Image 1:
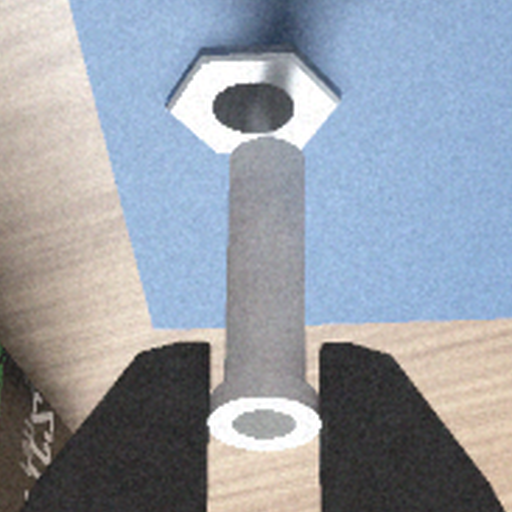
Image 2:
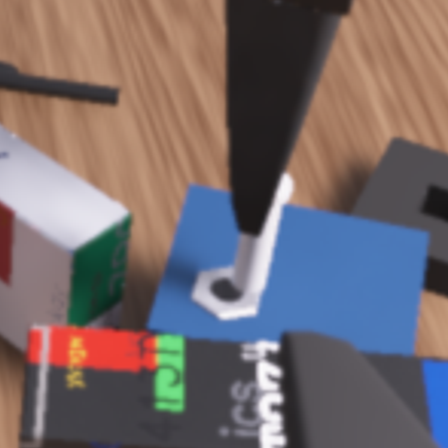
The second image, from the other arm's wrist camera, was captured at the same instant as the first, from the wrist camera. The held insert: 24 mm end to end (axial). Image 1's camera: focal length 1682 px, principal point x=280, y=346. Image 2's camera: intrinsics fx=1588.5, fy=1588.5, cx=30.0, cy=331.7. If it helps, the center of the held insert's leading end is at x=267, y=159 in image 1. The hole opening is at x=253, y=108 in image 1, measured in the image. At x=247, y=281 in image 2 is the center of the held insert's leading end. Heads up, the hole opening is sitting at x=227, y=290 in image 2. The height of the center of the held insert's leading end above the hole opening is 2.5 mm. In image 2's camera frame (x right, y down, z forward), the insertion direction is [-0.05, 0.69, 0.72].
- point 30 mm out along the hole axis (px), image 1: x=248, y=445
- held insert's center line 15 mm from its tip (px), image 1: x=265, y=318
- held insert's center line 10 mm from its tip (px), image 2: x=255, y=241
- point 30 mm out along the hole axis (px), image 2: x=251, y=166
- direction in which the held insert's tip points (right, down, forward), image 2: [-0.05, 0.69, 0.72]
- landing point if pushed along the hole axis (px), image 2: x=245, y=290
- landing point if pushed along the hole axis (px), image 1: x=267, y=134

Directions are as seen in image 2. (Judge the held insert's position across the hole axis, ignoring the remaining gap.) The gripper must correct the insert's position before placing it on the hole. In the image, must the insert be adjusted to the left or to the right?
To the left

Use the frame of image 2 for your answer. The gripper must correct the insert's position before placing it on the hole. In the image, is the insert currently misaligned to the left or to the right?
To the right

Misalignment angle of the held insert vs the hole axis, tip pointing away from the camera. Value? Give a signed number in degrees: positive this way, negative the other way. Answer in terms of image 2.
0

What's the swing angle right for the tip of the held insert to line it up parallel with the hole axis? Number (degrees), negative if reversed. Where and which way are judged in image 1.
0
